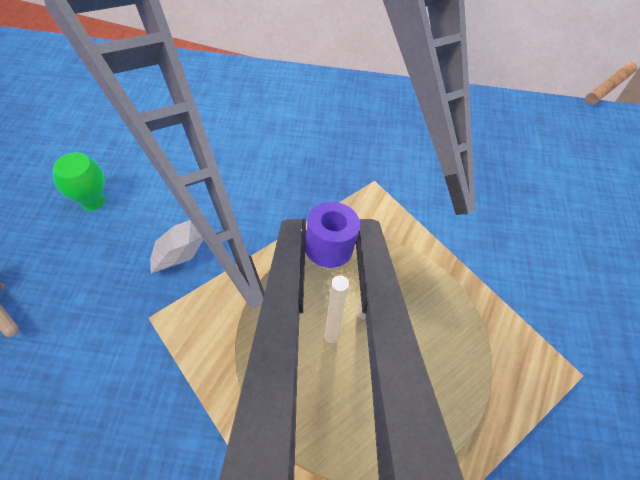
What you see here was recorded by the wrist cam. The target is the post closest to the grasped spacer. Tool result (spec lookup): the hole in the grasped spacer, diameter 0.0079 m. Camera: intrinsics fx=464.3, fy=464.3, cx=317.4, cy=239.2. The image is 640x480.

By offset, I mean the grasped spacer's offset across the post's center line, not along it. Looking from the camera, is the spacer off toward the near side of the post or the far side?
Near side
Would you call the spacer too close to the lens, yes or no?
Yes
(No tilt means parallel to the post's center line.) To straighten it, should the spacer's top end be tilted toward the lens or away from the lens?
Toward the lens, 5 degrees.
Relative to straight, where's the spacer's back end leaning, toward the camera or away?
It's leaning away from the camera.
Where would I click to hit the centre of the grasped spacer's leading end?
(328, 248)
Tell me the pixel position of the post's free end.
(340, 283)
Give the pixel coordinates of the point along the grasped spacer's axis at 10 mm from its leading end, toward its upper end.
(332, 228)
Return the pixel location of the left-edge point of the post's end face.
(331, 282)
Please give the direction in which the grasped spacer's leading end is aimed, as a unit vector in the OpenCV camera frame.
[-0.10, 0.61, 0.78]
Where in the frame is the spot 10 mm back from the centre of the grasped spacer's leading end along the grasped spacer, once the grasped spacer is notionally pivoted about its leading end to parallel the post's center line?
(330, 230)
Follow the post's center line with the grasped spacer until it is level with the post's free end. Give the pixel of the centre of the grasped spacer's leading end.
(324, 290)
